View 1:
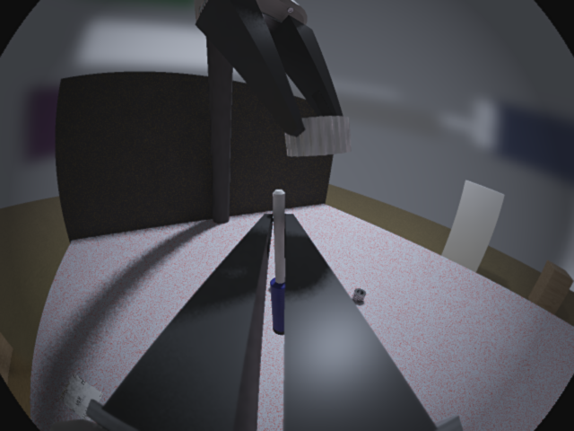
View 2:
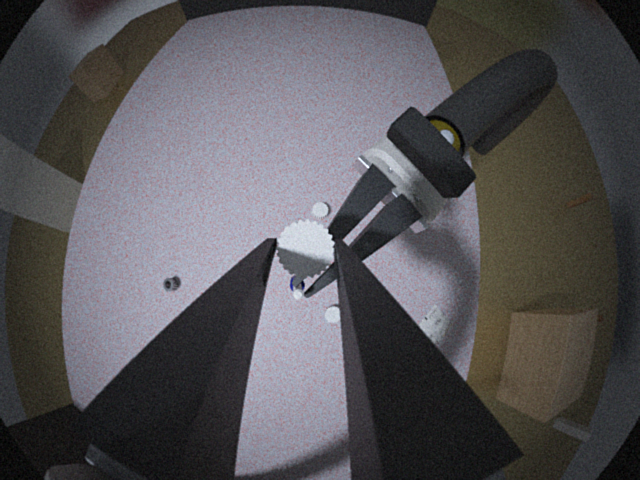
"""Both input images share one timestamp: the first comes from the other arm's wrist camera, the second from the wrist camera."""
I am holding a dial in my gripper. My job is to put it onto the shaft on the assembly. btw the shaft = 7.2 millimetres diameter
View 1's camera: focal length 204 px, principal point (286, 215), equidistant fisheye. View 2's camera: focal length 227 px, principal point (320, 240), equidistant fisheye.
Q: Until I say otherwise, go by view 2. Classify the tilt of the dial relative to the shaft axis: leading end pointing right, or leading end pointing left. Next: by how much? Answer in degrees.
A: Left, 6°

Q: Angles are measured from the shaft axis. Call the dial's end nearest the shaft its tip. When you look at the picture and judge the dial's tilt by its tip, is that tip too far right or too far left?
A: The tip is too far left.

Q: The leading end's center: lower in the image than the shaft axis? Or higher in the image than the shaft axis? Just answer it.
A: Higher

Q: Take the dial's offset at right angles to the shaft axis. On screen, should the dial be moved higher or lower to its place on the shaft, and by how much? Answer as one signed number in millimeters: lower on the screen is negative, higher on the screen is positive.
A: -29.6 mm

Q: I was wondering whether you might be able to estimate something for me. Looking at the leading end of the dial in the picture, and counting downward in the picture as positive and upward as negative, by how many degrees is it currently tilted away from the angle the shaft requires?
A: -3°

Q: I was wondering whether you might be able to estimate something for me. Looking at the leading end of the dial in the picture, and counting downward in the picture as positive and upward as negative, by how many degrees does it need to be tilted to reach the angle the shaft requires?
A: +3°
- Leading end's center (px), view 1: (319, 152)
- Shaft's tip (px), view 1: (278, 190)
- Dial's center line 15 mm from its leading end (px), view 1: (316, 121)
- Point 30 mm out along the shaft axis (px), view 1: (278, 139)
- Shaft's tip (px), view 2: (298, 294)
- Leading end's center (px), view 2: (302, 249)
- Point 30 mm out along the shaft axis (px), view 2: (300, 302)
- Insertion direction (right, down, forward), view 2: [-0.11, 0.10, 0.99]
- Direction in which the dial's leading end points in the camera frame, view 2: [-0.22, 0.04, 0.97]
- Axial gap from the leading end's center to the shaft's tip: 23.4 mm
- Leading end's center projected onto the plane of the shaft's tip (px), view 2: (300, 251)
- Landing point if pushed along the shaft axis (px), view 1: (317, 200)

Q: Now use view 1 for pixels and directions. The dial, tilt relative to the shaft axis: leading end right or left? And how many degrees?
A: Right, 6°

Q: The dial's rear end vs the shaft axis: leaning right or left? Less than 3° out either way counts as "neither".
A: Left
